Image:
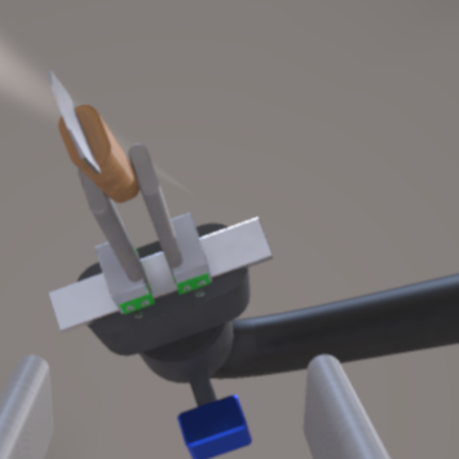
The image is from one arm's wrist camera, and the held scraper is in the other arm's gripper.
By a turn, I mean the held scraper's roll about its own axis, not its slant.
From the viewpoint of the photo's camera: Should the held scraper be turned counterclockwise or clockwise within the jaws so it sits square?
Clockwise
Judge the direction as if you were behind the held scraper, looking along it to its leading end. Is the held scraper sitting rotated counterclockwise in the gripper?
No
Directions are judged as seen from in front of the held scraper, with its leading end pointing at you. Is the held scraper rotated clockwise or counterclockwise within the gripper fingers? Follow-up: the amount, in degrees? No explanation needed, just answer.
Counterclockwise, 2.4°
